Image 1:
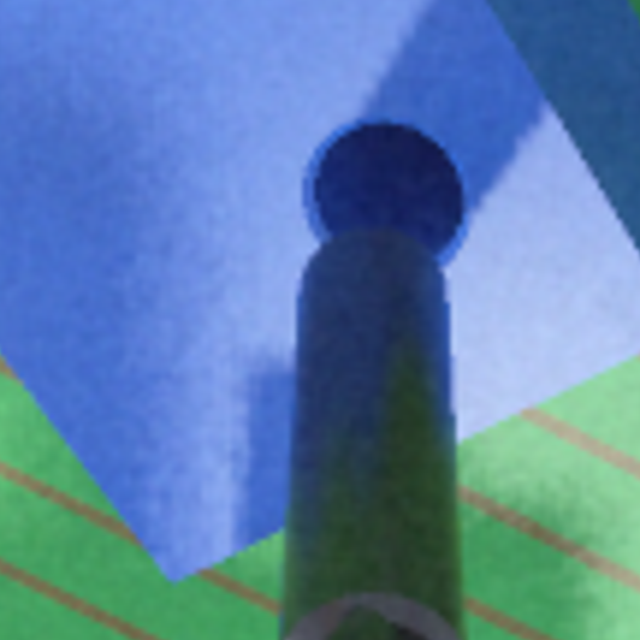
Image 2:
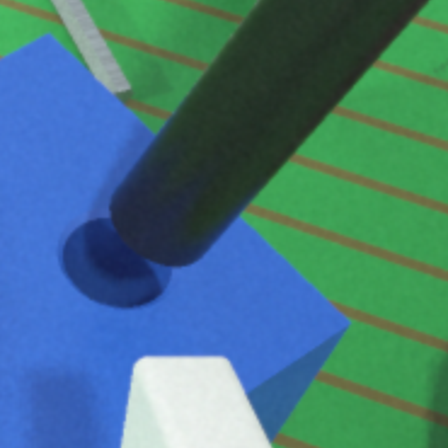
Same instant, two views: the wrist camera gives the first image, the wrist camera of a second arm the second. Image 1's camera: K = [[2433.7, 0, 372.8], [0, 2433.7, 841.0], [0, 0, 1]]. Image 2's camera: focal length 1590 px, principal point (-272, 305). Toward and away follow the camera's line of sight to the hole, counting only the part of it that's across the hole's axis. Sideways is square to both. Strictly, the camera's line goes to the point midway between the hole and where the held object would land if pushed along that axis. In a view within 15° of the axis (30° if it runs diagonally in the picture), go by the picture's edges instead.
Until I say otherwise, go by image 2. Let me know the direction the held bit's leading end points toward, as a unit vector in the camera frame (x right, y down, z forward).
[-0.24, 0.52, 0.82]
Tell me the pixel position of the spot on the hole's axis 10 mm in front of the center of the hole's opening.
(141, 203)
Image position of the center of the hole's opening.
(119, 257)
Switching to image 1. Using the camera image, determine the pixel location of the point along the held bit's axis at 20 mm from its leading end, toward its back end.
(373, 418)
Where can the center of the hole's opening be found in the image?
(386, 201)
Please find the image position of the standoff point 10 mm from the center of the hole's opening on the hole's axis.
(358, 254)
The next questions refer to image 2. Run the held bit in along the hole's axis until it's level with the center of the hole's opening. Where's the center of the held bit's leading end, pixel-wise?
(132, 279)
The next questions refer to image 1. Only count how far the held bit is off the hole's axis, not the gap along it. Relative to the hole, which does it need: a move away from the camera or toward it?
toward
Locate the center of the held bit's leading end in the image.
(373, 291)
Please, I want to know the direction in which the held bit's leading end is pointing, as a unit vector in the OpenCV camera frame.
[0.00, -0.62, 0.79]
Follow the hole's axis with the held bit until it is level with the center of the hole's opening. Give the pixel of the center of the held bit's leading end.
(400, 237)
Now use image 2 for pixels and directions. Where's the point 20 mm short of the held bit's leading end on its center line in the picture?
(253, 106)
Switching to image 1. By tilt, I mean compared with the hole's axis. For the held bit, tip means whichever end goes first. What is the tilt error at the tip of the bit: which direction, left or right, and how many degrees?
Left, 11°
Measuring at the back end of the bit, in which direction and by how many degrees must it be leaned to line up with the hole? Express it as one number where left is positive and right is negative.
+11°
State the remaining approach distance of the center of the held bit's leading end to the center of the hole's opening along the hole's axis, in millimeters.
9.8 mm
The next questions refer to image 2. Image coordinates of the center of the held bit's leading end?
(155, 227)
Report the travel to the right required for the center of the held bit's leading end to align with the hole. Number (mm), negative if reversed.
-2.3
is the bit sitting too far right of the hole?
yes
